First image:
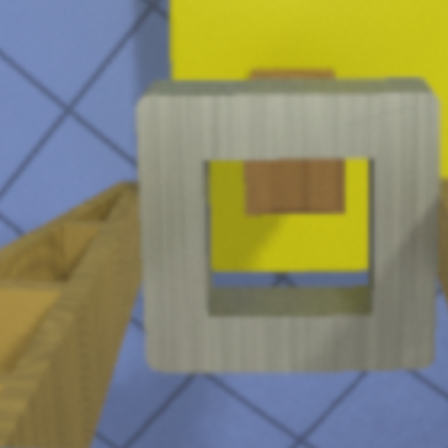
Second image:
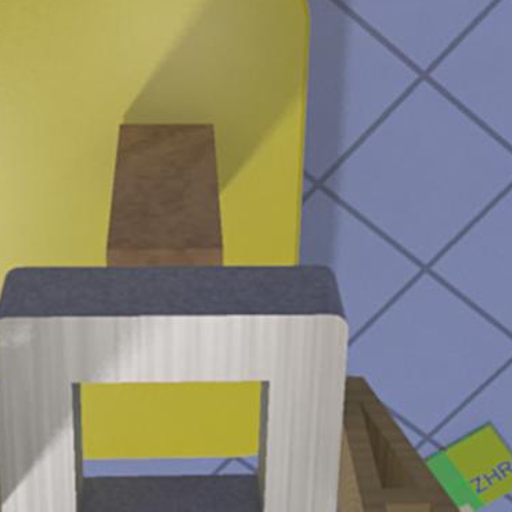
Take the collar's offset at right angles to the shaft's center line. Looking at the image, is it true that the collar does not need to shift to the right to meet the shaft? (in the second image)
Yes
